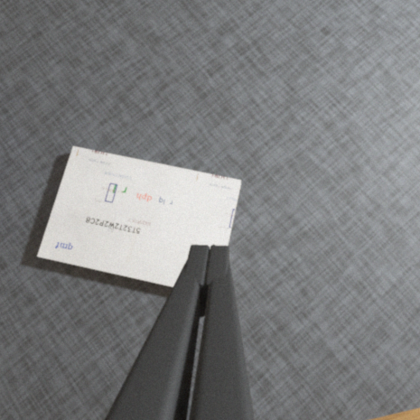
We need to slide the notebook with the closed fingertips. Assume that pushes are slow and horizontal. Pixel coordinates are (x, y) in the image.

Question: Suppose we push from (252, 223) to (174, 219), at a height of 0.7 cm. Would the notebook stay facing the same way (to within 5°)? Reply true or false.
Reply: true
